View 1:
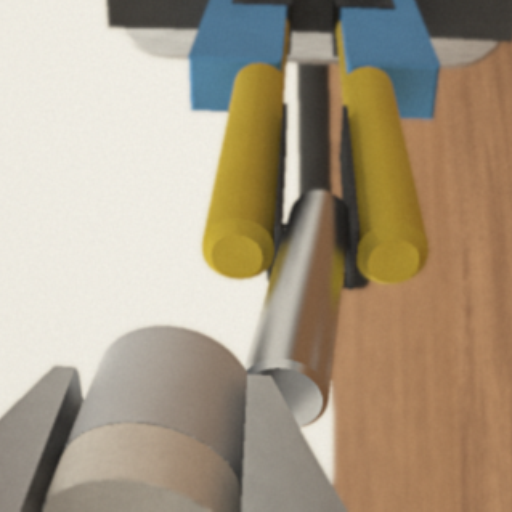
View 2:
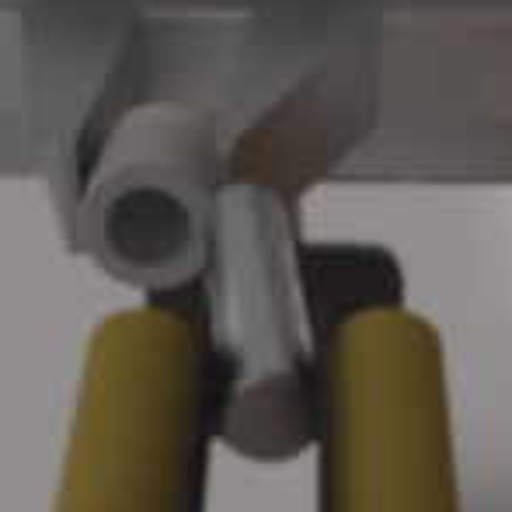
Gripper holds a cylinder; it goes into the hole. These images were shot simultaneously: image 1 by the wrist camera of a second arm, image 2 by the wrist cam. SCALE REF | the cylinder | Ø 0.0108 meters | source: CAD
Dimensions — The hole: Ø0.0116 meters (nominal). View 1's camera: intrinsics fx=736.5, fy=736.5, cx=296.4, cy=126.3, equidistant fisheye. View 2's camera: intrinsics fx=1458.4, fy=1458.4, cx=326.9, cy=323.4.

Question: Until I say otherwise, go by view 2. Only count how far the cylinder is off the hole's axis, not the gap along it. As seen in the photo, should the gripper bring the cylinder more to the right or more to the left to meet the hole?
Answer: It should bring it more to the left.
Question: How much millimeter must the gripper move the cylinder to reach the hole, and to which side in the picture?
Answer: 11.9 mm to the left
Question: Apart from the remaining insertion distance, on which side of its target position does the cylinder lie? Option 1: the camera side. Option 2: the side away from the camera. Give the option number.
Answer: 1
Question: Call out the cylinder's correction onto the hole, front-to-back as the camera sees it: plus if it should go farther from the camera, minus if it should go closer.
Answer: +4.1 mm
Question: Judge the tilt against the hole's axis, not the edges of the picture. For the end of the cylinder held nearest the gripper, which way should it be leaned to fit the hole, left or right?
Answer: left
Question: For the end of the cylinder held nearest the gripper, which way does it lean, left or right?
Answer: right
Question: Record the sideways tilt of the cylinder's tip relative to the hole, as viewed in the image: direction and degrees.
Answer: Left, 6°
